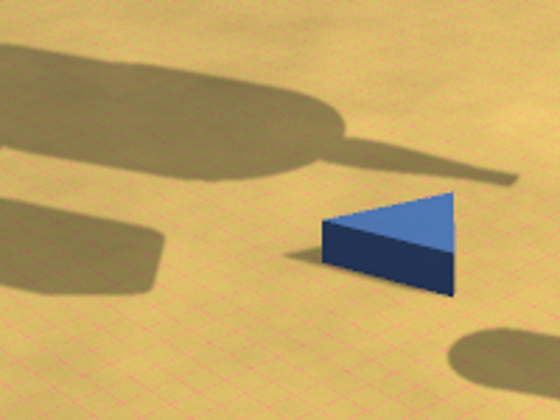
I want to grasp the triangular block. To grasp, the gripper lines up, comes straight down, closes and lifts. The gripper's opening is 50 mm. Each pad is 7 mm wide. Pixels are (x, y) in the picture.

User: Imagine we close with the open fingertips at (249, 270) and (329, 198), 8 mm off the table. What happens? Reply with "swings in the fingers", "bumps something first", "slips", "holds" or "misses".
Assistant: misses
